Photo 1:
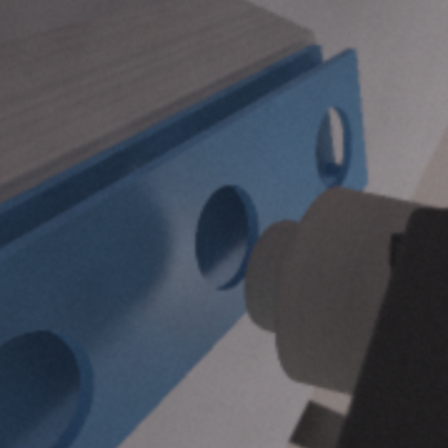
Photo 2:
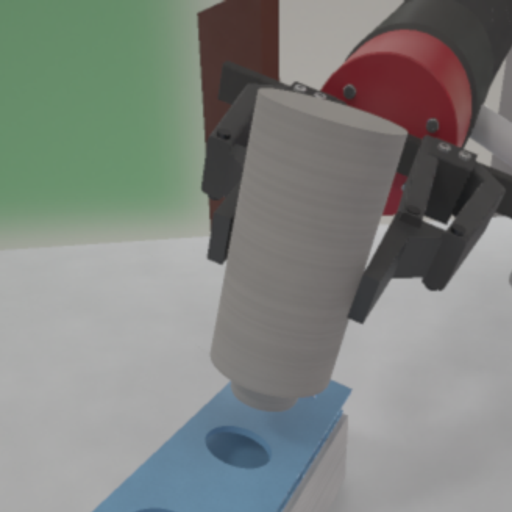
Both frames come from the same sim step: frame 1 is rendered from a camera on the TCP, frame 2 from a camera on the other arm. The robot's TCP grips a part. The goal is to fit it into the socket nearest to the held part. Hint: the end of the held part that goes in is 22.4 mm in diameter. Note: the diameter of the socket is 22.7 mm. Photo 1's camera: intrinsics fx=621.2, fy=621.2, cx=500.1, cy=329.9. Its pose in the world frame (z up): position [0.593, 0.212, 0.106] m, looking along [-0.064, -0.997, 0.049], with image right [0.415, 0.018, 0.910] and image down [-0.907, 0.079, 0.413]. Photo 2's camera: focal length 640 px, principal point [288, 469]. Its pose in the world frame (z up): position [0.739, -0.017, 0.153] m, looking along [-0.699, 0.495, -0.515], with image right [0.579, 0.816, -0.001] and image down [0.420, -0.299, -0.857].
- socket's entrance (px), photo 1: [229, 238]
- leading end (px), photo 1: [274, 274]
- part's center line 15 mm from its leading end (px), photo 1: [345, 290]
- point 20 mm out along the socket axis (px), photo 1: [316, 253]
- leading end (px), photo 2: [263, 393]
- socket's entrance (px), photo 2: [239, 446]
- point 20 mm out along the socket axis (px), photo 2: [254, 395]
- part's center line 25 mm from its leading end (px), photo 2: [280, 323]
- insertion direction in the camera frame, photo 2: [-0.29, 0.76, 0.58]
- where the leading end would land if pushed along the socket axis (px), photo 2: [250, 433]
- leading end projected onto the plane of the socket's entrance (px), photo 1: [201, 261]
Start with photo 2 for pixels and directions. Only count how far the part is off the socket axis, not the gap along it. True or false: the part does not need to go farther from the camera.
True
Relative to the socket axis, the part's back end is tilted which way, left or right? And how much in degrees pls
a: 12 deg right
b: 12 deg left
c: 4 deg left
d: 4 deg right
c
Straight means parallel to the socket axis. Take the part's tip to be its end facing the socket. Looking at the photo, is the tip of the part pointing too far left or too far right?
It's pointing too far right.
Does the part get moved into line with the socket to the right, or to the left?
left
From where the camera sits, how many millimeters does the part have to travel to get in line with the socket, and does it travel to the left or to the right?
2.4 mm, to the left
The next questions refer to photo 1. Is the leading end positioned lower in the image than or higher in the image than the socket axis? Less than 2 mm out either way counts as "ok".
lower
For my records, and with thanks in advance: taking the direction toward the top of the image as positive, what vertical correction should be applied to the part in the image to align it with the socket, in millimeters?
+5.8 mm
